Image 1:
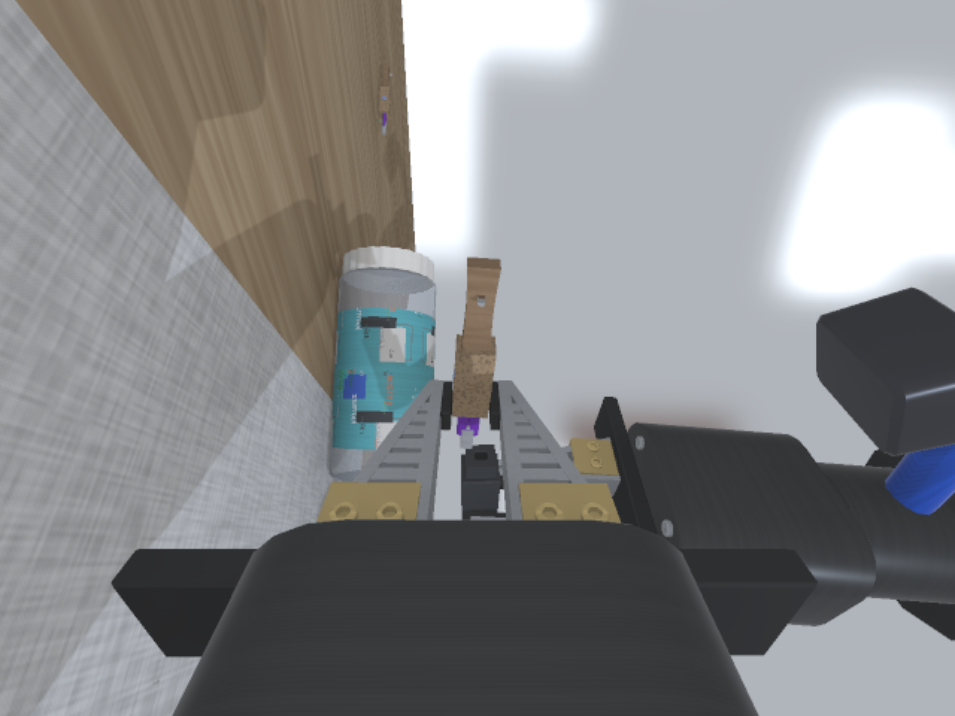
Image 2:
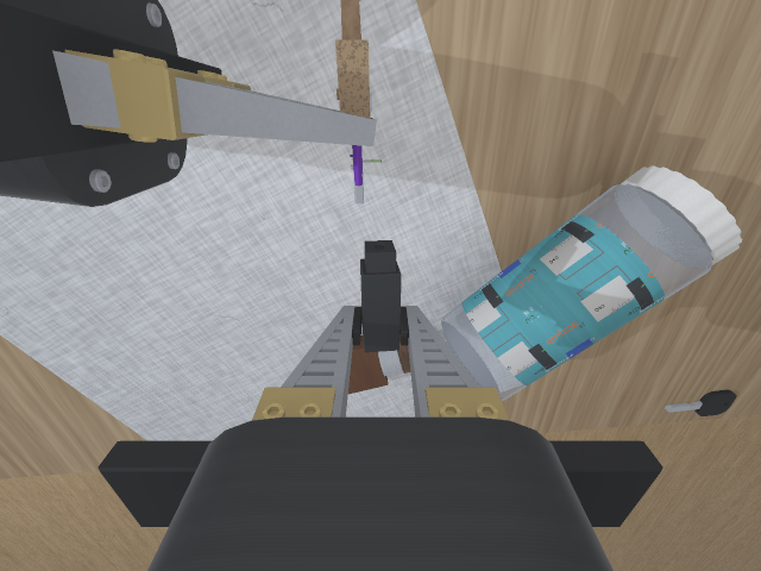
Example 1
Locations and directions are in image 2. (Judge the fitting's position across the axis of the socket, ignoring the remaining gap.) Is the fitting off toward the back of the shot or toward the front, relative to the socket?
Toward the back
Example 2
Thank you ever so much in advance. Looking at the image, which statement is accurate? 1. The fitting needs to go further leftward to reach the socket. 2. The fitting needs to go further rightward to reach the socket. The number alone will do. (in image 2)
2
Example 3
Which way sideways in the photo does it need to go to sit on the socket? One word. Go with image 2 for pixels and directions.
right
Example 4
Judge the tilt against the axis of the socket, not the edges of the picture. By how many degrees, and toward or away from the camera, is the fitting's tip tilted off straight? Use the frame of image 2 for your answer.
3 degrees, away from the camera.
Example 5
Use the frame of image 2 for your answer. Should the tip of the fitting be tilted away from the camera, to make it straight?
No
